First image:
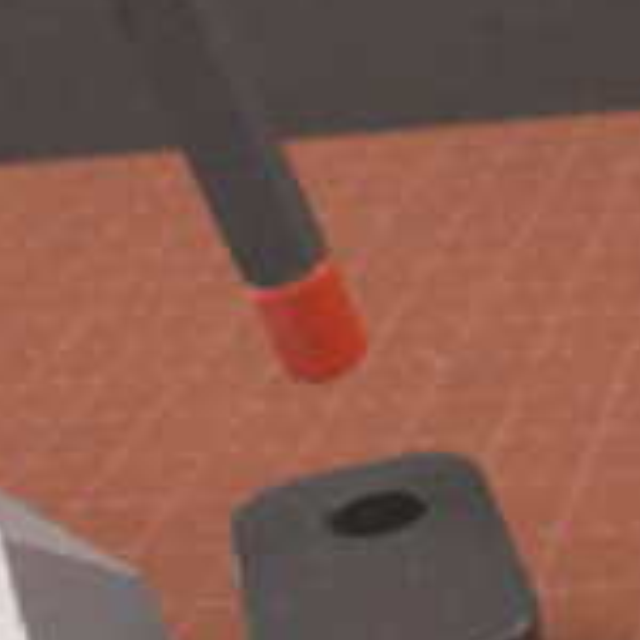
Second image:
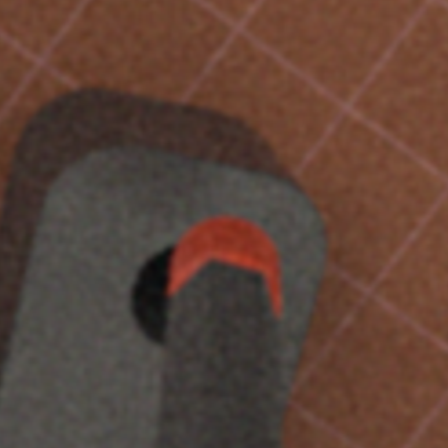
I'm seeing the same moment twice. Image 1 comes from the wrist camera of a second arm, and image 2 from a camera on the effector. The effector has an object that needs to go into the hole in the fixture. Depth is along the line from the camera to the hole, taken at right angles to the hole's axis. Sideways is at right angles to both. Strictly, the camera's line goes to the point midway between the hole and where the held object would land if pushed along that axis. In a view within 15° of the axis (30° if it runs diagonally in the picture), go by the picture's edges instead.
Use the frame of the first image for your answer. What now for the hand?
Tilt the object's rear end 11° right and 3° away from the camera, pivoting on its leading end. Move the object 1.5 mm right and 8.9 mm toward the camera. Then push it straight in.
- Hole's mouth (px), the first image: (376, 512)
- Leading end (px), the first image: (331, 363)
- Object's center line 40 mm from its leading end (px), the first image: (193, 63)
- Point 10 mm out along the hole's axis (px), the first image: (360, 438)
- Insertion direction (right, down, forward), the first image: [0.13, 0.89, 0.44]
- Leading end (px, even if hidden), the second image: (225, 264)
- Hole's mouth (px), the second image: (187, 297)
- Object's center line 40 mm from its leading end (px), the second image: (221, 410)
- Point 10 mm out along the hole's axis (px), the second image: (204, 328)
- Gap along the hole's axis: 16.5 mm
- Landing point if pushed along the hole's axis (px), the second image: (197, 216)
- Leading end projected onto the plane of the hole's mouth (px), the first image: (357, 484)
